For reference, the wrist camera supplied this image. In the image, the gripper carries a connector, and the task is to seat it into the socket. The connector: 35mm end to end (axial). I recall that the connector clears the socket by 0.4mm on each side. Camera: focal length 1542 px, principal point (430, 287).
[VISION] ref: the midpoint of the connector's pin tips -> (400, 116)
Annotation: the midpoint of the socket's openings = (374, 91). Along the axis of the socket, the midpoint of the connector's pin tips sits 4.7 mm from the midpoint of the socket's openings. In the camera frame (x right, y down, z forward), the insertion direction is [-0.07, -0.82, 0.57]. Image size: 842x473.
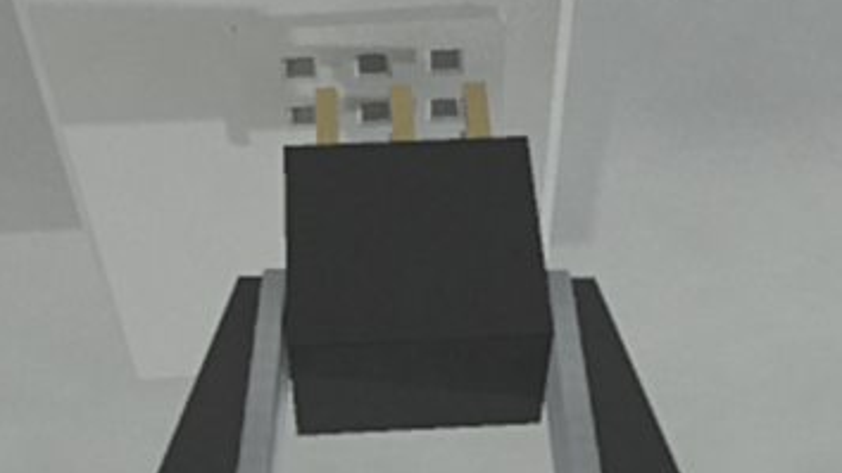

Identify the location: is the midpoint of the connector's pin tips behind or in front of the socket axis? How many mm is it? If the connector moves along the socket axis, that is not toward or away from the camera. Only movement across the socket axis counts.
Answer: 1 mm in front
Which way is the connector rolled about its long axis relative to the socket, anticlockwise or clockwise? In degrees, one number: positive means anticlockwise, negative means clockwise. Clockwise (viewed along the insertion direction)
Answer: -1
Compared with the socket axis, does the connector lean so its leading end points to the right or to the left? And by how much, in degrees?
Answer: 0°
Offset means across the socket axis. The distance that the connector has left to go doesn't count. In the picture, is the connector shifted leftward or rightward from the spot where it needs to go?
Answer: It's shifted rightward.
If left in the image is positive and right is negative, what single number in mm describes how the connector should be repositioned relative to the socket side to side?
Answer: +3 mm
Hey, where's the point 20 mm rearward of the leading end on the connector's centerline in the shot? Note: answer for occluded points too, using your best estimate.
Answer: (411, 263)
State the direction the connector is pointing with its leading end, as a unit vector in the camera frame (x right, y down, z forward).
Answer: [-0.07, -0.82, 0.57]
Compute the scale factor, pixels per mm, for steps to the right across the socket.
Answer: 8.9
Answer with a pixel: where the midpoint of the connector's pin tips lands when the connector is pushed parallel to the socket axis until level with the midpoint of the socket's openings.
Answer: (397, 84)
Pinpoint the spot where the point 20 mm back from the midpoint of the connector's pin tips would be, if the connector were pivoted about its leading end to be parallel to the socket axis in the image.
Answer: (411, 263)
